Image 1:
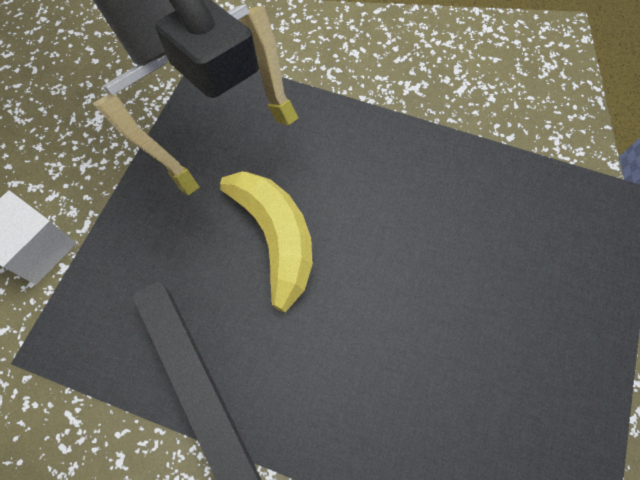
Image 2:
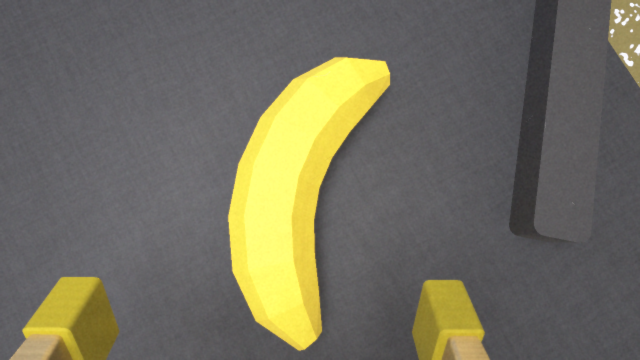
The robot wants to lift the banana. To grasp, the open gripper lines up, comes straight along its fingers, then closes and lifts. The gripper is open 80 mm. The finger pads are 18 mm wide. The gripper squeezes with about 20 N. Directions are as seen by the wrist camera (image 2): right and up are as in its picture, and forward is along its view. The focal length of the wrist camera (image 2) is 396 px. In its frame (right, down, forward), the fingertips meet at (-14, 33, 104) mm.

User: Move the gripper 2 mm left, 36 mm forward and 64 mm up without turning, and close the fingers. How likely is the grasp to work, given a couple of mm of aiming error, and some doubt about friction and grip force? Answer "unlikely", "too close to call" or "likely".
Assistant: unlikely
